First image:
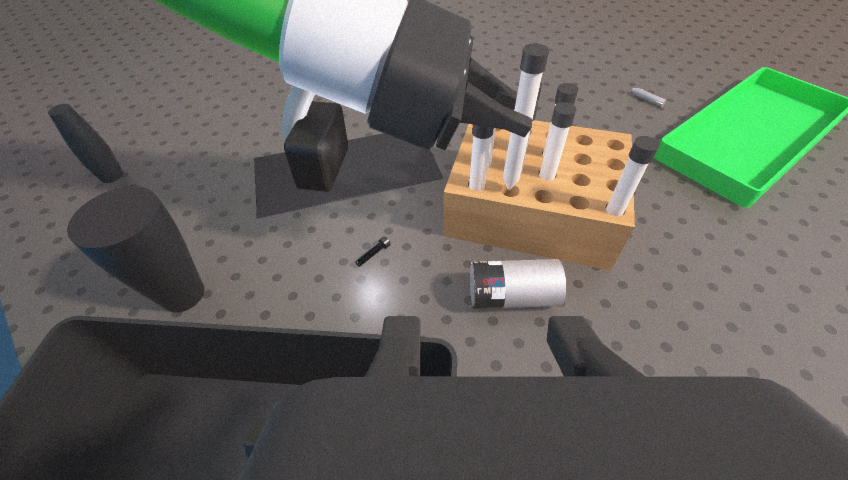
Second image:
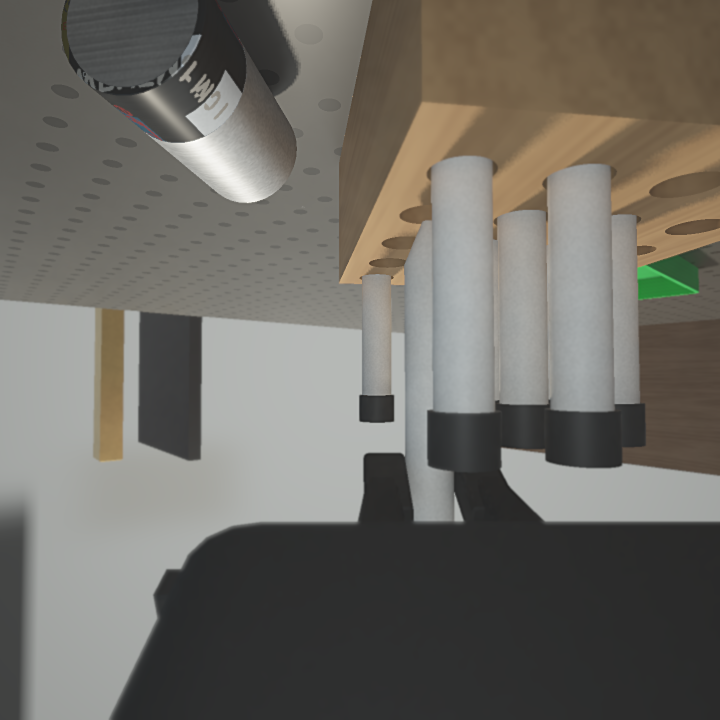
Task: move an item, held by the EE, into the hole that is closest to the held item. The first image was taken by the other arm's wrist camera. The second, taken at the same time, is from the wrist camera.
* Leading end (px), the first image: [509, 188]
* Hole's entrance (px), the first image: [510, 190]
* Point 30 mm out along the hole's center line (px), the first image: [516, 158]
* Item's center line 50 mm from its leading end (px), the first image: [520, 130]
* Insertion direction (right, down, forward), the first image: [0.02, 0.63, 0.77]
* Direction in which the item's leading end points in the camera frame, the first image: [0.01, 0.63, 0.77]
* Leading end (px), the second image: [427, 222]
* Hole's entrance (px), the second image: [427, 215]
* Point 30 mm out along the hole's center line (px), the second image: [427, 336]
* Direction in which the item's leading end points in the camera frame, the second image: [0.00, -1.00, 0.02]
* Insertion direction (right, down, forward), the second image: [0.00, -1.00, 0.03]
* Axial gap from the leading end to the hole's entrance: 2.1 mm
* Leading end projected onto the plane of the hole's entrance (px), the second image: [427, 213]
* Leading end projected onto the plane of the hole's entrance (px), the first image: [508, 190]
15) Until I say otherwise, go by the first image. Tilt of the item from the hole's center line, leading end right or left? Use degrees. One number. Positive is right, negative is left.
0
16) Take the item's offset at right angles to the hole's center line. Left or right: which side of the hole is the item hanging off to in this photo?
left
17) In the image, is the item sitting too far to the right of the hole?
No
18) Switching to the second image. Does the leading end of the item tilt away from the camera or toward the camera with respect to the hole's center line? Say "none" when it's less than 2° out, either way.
none
